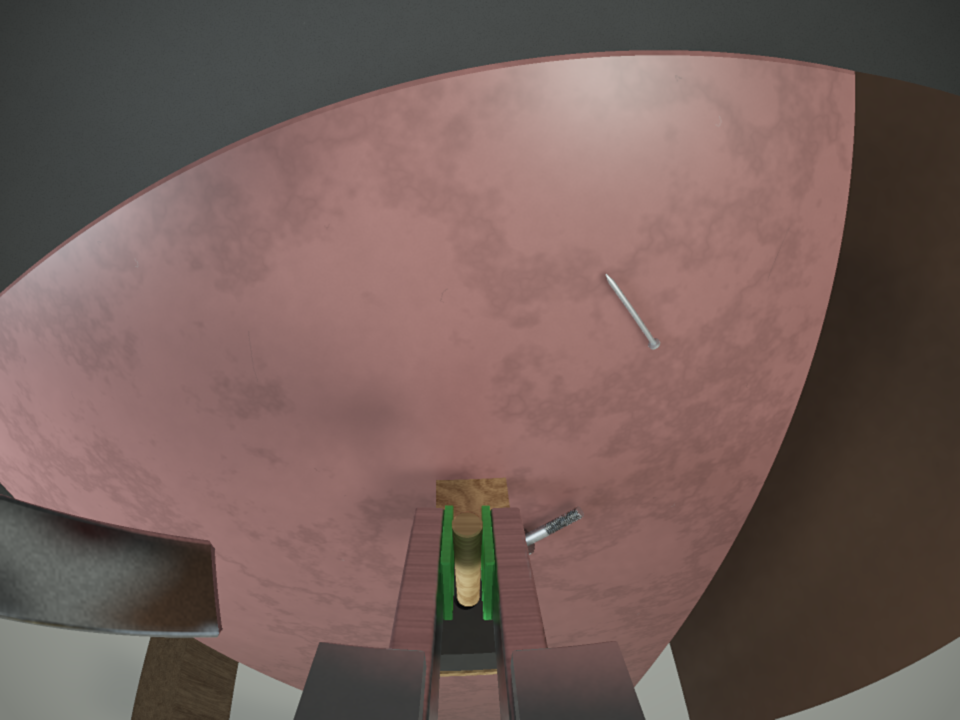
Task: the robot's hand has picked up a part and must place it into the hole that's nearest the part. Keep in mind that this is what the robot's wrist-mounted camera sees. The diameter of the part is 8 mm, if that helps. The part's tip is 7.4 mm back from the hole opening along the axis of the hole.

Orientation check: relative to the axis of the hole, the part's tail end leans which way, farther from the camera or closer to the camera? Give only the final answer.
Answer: closer

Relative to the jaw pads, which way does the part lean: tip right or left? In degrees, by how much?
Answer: right, 0.3°

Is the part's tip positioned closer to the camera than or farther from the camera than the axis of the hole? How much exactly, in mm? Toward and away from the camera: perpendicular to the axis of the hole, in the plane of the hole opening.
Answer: closer, 1.9 mm

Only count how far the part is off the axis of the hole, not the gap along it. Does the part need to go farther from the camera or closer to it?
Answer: Farther from the camera, by 1.9 mm.

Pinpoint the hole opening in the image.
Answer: (465, 599)

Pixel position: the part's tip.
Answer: (468, 596)

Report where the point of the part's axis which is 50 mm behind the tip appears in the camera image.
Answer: (467, 535)

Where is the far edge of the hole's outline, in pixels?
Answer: (465, 589)

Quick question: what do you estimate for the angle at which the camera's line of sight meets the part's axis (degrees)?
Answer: 19.8°

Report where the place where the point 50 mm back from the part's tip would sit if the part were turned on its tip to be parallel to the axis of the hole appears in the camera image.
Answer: (466, 528)

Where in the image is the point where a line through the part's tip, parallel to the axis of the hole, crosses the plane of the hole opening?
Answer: (468, 603)
